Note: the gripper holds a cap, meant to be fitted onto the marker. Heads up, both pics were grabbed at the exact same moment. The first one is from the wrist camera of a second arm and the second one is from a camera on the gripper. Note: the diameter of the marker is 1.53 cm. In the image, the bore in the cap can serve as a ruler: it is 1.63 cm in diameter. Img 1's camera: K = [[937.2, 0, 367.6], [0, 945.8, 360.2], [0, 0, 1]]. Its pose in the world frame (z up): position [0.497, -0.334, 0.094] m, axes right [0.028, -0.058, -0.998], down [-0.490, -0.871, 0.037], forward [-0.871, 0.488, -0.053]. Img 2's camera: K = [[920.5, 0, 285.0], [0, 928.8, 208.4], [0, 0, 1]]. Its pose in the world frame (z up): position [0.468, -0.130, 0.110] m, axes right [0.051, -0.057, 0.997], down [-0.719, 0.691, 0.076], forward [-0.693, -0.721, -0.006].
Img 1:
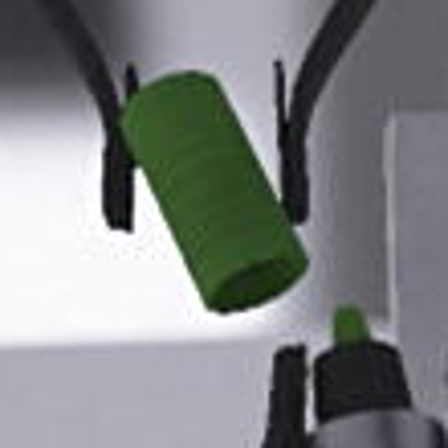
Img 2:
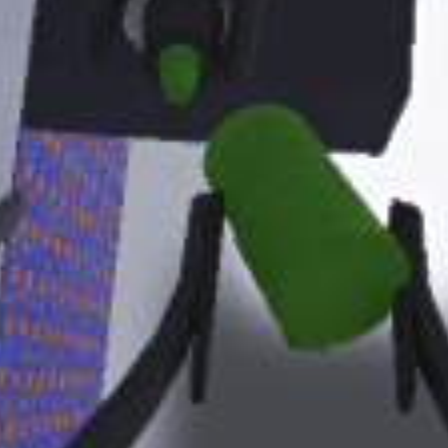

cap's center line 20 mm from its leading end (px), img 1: [210, 186]
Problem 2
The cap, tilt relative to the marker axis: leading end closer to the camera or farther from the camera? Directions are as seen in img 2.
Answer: farther
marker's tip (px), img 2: [178, 93]
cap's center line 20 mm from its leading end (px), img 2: [300, 222]
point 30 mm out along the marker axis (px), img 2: [168, 218]
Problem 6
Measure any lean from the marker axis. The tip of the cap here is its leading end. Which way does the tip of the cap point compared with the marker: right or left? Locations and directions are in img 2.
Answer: Left
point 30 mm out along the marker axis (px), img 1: [323, 165]
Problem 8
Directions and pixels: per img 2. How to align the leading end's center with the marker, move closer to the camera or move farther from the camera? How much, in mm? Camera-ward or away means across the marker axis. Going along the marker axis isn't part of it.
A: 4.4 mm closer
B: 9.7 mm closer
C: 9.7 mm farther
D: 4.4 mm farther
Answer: A
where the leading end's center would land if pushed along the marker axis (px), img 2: [256, 116]
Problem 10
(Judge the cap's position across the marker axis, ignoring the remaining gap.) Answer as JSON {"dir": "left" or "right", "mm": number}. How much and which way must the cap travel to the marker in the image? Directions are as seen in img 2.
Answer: {"dir": "left", "mm": 13.6}
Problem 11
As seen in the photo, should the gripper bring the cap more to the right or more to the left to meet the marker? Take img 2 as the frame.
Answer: It should bring it more to the left.
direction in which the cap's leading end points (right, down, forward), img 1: [0.44, 0.86, -0.28]
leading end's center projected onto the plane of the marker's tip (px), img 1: [263, 338]
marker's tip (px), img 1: [347, 313]
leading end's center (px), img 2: [257, 155]
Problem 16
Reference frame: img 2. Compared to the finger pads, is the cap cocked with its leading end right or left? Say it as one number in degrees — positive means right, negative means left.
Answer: -22
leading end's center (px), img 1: [257, 285]
